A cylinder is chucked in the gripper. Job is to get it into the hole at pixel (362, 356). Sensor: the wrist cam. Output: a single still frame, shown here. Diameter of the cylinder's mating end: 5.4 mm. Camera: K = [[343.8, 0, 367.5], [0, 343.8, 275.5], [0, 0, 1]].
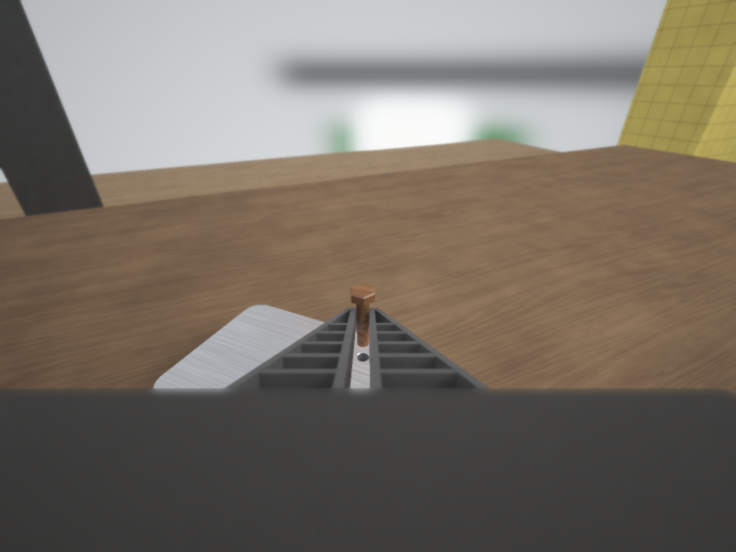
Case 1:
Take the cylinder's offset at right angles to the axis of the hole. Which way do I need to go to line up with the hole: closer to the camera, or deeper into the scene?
Deeper into the scene.
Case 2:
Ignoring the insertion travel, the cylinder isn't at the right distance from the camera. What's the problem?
It's too close to the camera.
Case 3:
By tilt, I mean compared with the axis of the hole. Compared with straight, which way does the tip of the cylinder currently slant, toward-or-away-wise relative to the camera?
Away from the camera
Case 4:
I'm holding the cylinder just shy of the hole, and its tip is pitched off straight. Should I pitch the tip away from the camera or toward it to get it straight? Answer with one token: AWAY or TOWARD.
TOWARD
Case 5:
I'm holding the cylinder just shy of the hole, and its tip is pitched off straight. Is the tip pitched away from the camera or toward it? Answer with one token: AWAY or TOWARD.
AWAY
